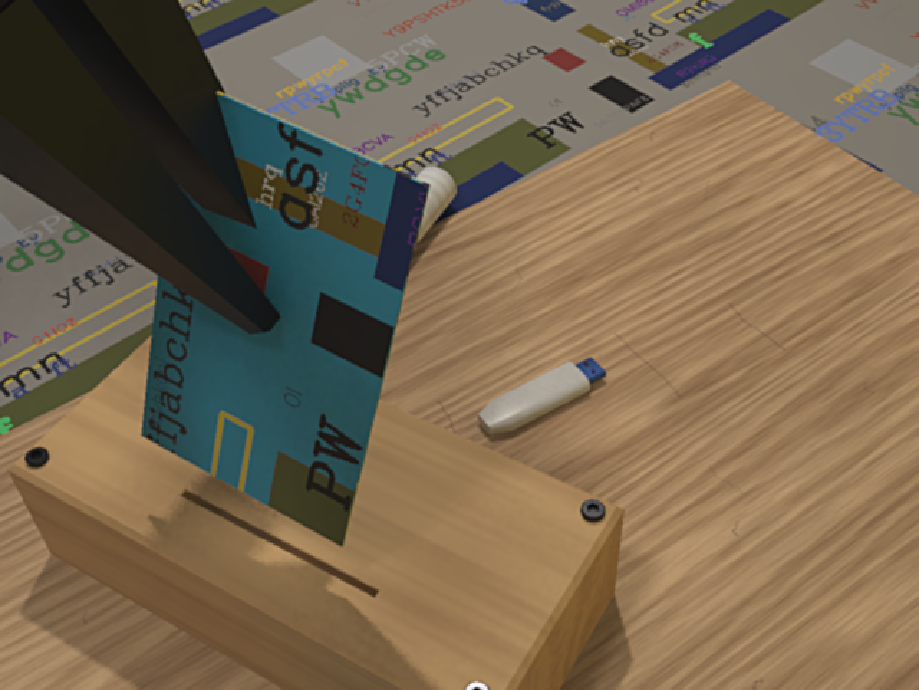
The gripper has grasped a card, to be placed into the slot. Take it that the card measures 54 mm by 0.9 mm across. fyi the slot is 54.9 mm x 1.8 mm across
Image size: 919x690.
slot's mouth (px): [275, 541]

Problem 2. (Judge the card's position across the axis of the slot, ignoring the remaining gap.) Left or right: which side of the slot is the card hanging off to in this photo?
left

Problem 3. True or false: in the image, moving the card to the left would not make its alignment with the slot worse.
False
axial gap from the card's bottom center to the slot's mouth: 14.6 mm

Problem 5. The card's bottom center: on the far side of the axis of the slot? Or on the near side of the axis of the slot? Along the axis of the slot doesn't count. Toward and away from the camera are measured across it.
far side
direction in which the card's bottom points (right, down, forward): [-0.23, 0.82, 0.52]

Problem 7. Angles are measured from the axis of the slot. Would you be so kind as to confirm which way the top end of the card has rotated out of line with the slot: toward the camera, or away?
Away

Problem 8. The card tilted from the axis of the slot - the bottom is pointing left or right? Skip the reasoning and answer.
left

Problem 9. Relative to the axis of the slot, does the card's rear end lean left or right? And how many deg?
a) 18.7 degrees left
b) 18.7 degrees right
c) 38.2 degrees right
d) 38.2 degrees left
b
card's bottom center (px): [239, 489]
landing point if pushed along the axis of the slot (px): [250, 528]
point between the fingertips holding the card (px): [285, 304]

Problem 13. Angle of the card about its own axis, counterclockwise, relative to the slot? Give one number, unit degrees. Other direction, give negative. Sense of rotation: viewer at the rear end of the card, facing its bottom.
2.6
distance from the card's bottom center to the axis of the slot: 7.2 mm
